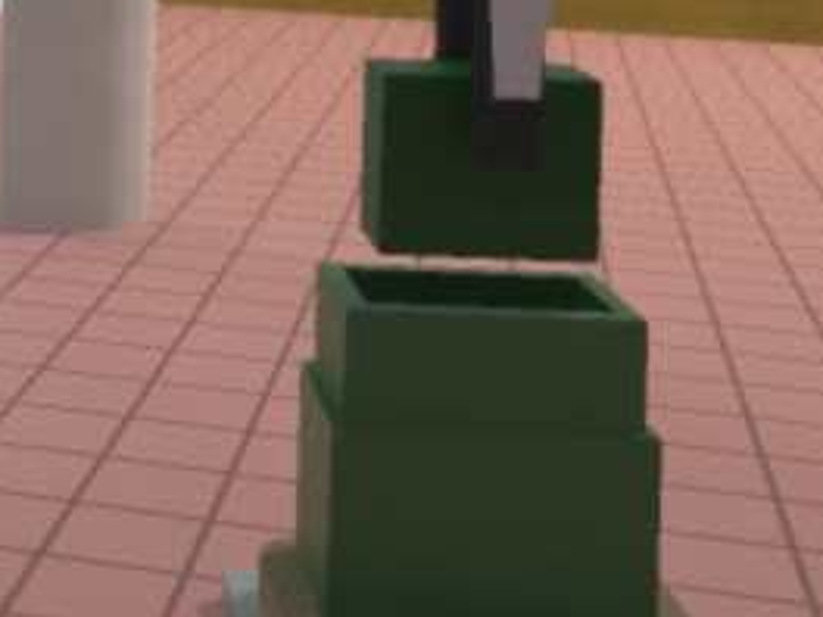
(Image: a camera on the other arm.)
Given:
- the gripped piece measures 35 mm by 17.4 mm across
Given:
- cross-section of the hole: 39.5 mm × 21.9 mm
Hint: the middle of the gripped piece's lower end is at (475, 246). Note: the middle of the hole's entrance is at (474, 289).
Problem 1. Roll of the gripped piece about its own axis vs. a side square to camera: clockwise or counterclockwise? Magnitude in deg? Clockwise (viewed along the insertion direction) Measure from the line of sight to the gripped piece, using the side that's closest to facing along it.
14° counterclockwise

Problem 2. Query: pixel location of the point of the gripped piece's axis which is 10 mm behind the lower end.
(477, 185)

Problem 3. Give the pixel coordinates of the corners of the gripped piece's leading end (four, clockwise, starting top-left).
(362, 230), (565, 238), (595, 263), (380, 255)

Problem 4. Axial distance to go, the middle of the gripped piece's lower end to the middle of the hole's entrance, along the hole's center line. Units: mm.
7.2 mm

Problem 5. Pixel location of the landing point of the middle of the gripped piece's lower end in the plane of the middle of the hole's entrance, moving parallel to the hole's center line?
(474, 290)
